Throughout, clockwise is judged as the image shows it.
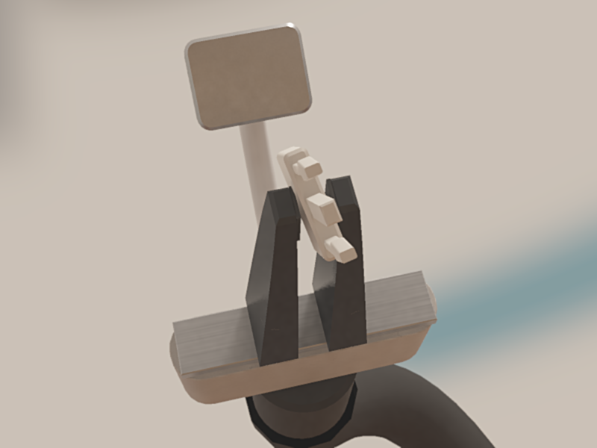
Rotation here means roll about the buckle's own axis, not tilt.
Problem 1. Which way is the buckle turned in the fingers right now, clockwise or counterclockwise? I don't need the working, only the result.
Counterclockwise
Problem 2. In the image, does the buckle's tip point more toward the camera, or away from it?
Toward
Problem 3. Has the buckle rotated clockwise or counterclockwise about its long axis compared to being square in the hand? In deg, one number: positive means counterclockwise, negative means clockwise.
12
